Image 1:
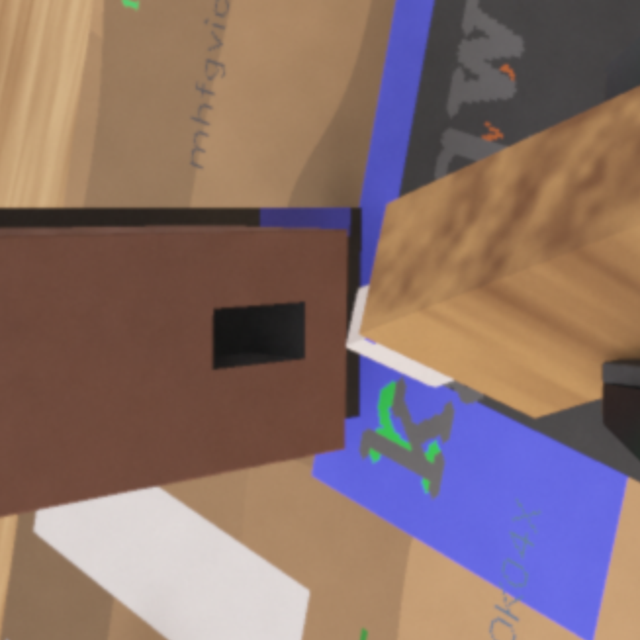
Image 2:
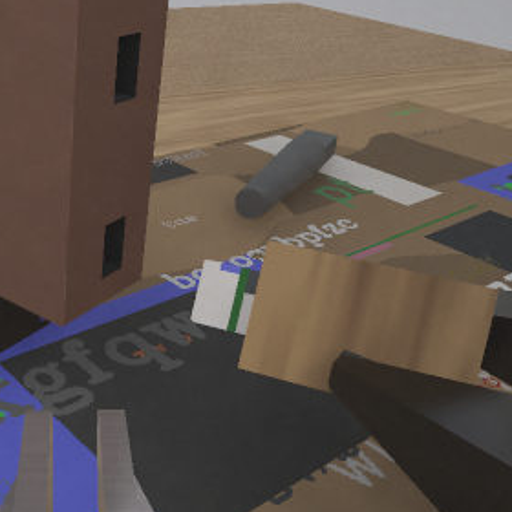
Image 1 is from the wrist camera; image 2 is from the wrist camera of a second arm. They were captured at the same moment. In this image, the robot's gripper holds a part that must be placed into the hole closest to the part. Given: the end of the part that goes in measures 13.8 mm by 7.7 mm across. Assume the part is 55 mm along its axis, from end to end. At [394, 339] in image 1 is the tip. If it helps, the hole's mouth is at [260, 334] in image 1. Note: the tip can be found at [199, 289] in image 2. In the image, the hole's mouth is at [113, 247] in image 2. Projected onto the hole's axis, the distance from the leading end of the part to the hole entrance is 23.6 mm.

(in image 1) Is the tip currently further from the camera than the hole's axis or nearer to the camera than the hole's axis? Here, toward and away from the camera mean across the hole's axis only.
further
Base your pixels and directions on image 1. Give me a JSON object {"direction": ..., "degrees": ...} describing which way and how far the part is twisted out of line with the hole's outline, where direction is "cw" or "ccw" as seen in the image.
{"direction": "cw", "degrees": 28}
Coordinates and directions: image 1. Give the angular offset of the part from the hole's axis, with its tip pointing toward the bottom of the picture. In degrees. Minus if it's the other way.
18
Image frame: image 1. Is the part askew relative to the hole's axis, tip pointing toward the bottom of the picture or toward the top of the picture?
down
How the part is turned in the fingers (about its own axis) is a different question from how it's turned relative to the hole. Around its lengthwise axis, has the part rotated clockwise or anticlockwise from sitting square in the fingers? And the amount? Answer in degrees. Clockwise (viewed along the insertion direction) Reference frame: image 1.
clockwise, 28°
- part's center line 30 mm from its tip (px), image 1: [572, 272]
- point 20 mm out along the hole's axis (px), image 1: [359, 345]
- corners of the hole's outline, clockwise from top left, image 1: [212, 308], [305, 301], [304, 359], [212, 370]
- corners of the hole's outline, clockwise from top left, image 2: [105, 225], [125, 215], [121, 268], [101, 279]
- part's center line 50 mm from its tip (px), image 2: [443, 348]
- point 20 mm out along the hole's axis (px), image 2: [185, 276]
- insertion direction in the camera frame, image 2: [-0.77, -0.32, 0.55]
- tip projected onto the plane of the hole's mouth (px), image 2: [114, 255]
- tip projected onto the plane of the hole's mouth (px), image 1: [275, 327]
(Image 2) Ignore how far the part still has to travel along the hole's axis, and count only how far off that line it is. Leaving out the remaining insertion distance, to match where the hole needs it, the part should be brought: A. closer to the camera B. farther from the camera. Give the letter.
A
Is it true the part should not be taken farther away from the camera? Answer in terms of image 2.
Yes
